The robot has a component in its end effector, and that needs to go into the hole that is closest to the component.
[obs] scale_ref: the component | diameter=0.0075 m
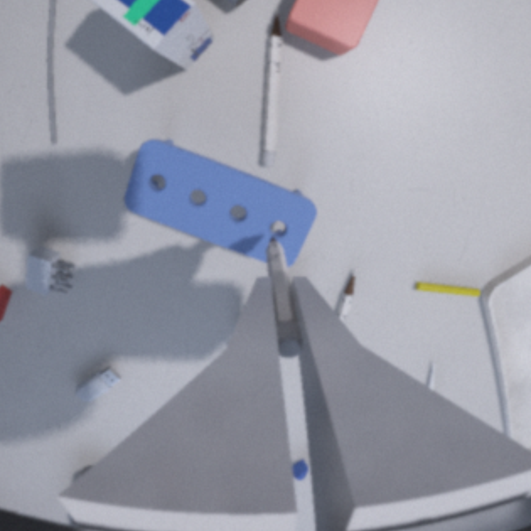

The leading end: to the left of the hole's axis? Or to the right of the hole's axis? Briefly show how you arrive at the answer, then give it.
Leading end at (272, 236), hole at (278, 229)
Gap along the axis ≈ 8.7 mm
Pushed straight in, it lands at (271, 230)
Its miss has a component of 6.7 px to the left
Scale that way ≈ 2.07 px/mm
Offset = 6.7 / 2.07 = 3.2 mm
Answer: Left
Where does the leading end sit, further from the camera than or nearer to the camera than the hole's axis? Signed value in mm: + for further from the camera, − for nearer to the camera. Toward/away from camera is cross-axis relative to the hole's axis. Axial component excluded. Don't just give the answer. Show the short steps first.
Leading end at (272, 236), hole at (278, 229)
Gap along the axis ≈ 8.7 mm
Pushed straight in, it lands at (271, 230)
Its miss has a component of 0.3 px further from the camera
Scale that way ≈ 1.98 px/mm
Offset = 0.3 / 1.98 = 0.2 mm
Answer: 0.2
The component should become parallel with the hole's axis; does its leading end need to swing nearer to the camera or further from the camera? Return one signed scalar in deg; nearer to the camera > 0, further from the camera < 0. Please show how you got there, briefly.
If it were straight, the component would be seen about 18° from end-on
It's seen about 19° from end-on
Its rear end leans 19 - 18 = 1° further from the camera, so its leading end points nearer to the camera
Answer: -1
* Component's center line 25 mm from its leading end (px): (275, 256)
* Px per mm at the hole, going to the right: 2.1
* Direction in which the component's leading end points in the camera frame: [-0.02, -0.36, 0.93]
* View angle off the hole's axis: 17 deg
